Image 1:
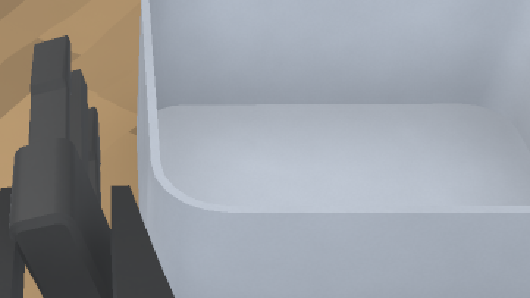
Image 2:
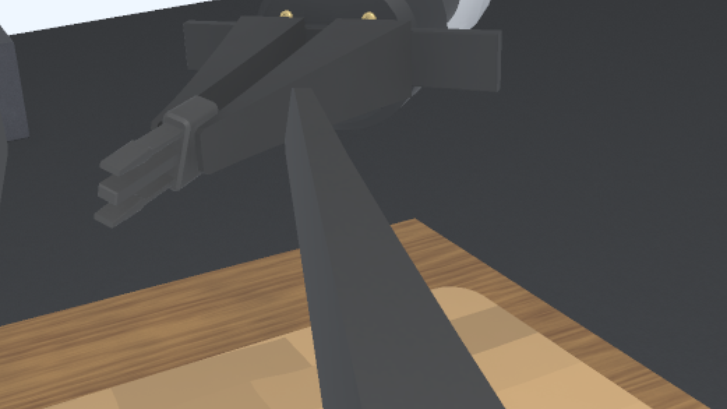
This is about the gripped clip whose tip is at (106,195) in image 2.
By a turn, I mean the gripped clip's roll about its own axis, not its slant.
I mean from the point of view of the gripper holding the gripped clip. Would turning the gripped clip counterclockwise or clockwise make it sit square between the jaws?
Clockwise
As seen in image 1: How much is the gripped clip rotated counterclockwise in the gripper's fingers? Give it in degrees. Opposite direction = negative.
17
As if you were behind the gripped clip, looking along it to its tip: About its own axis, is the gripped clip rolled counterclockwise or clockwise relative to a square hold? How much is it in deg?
17° counterclockwise
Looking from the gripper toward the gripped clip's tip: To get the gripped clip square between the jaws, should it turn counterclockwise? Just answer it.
No
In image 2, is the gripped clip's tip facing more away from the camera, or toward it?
Toward
